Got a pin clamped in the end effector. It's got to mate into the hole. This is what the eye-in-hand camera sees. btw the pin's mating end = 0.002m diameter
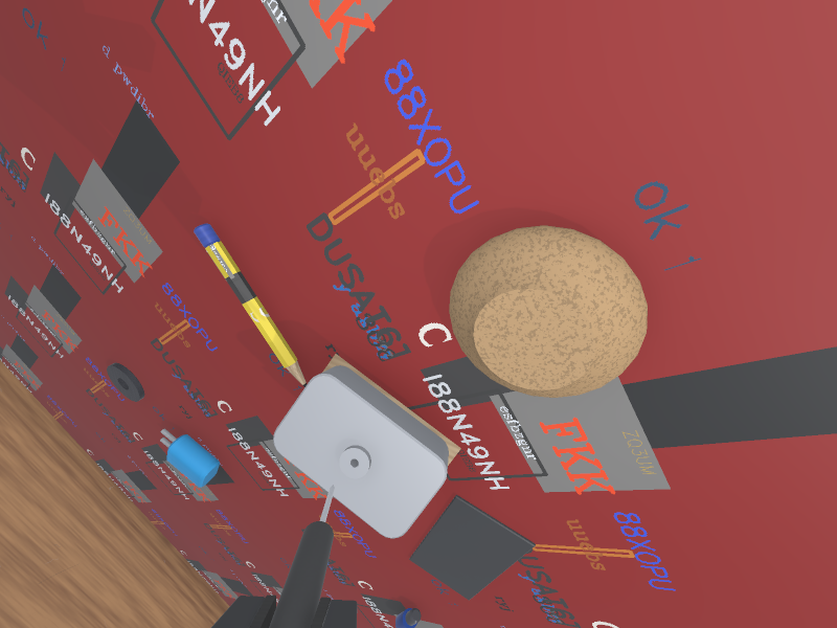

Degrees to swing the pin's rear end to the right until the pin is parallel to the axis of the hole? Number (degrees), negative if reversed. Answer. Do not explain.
-12
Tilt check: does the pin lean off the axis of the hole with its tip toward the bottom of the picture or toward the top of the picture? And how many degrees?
down, 1°
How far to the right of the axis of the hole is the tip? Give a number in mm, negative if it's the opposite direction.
1
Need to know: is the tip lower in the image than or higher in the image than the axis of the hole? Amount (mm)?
higher, 5 mm
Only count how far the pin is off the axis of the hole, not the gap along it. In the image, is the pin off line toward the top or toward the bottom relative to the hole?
Toward the top
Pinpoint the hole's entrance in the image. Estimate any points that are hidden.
(354, 463)
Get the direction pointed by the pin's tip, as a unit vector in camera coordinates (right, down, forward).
[-0.09, -0.02, 1.00]
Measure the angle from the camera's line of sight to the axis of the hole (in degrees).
29°
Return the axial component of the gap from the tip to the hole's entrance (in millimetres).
32 mm
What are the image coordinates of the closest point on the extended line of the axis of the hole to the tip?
(331, 496)
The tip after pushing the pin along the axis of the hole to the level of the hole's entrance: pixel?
(355, 453)
